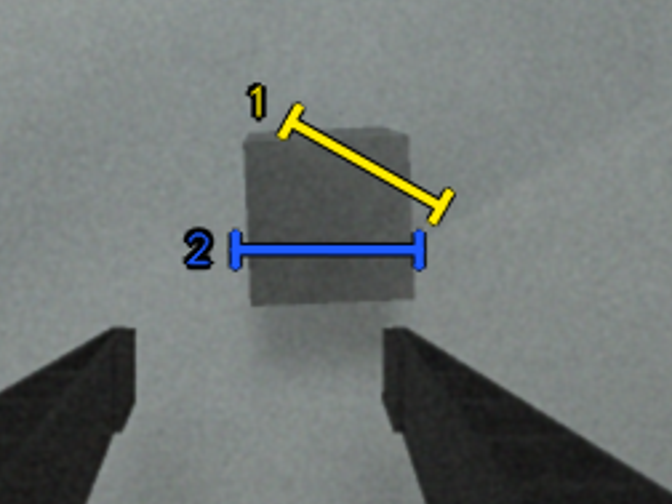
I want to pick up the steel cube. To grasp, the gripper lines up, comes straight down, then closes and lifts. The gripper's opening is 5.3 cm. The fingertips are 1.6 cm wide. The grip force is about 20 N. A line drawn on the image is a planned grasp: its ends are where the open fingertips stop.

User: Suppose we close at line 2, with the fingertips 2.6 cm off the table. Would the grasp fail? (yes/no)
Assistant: no
